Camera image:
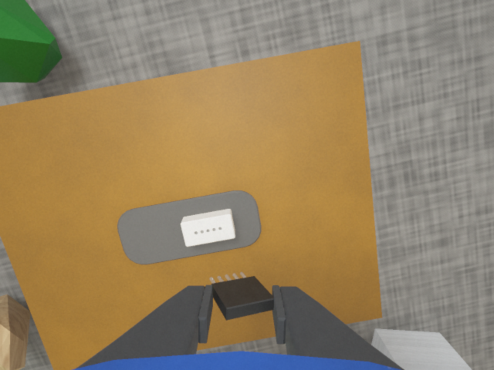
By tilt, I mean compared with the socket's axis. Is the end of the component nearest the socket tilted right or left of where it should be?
left
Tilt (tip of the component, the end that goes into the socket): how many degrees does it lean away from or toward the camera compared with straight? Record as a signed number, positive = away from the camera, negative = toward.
6°
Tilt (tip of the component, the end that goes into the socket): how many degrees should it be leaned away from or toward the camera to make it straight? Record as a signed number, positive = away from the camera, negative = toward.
-6°
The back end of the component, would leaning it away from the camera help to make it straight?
Yes
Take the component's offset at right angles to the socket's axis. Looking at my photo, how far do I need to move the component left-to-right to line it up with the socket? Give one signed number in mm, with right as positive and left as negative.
-8.3 mm
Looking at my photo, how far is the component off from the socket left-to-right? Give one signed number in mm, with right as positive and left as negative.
+8.3 mm
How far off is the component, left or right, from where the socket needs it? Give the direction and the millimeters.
8.3 mm right
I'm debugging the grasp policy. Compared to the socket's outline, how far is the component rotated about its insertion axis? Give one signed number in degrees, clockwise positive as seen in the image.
11°
